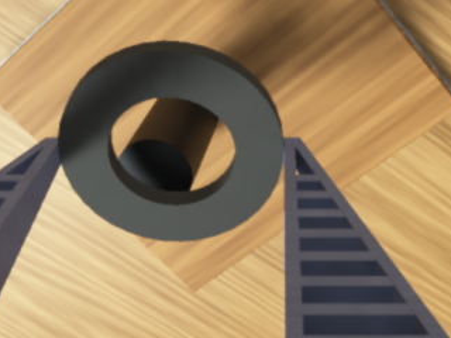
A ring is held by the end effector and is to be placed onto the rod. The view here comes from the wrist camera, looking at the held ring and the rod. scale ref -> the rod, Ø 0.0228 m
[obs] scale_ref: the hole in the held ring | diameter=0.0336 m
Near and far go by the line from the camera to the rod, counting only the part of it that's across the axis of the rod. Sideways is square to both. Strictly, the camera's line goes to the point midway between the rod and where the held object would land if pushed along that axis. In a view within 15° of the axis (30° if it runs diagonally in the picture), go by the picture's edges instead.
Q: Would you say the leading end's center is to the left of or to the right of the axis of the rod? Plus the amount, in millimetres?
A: right, 0.5 mm
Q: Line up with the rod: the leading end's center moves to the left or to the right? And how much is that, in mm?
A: left, 0.5 mm
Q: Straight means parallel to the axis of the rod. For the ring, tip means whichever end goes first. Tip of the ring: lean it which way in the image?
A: Right
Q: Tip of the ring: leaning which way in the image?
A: Left
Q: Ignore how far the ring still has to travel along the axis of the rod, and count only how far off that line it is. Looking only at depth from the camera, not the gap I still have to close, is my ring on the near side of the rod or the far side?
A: It's on the near side.
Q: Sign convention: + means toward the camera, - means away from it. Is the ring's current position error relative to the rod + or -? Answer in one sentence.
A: The error is +.
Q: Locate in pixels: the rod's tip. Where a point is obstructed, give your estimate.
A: [154, 174]
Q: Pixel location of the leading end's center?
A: [174, 141]
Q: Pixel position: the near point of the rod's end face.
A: [170, 144]
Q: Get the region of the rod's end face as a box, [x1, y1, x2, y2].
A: [116, 139, 192, 208]
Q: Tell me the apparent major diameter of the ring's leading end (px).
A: 220 px
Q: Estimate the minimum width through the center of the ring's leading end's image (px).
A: 185 px
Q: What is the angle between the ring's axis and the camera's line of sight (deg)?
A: 32°
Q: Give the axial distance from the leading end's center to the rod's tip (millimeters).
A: 8.1 mm
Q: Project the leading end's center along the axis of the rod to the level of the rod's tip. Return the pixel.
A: [180, 129]
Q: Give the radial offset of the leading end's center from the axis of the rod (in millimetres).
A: 17.2 mm
